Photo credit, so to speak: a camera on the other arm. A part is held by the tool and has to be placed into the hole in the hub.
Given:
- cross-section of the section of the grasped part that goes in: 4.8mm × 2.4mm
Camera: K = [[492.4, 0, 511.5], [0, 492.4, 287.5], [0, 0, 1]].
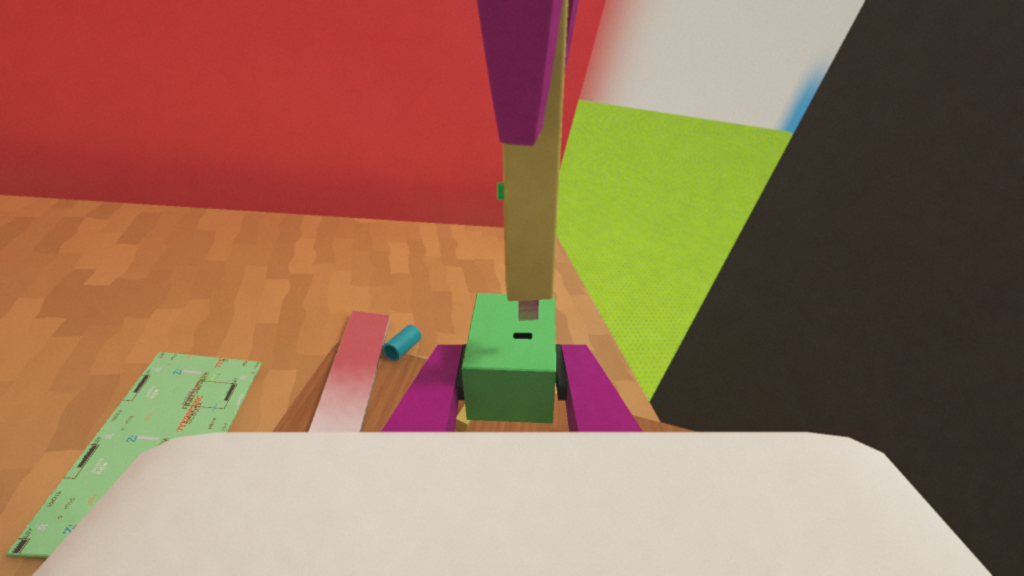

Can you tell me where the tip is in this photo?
(528, 317)

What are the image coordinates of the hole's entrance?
(522, 335)

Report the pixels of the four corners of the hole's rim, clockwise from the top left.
(513, 332), (532, 332), (532, 339), (512, 338)

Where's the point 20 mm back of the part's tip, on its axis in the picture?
(529, 245)

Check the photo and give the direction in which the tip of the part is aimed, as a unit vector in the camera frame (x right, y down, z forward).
[0.01, 0.81, 0.58]

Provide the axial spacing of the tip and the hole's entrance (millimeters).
9.8

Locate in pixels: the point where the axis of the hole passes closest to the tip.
(522, 305)

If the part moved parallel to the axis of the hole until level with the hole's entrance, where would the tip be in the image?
(527, 348)

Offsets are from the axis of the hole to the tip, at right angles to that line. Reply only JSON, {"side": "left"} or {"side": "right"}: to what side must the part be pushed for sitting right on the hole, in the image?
{"side": "left"}

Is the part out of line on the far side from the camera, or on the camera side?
On the camera side, 4.7 mm.

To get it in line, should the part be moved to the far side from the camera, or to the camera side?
To the far side from the camera, 4.7 mm.

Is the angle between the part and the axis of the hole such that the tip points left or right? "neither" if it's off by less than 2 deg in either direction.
neither

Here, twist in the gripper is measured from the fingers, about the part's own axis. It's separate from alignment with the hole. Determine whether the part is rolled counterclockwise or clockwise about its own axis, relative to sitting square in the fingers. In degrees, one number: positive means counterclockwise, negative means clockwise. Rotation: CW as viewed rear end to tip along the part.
17

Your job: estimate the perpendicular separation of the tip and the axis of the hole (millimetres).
4.8
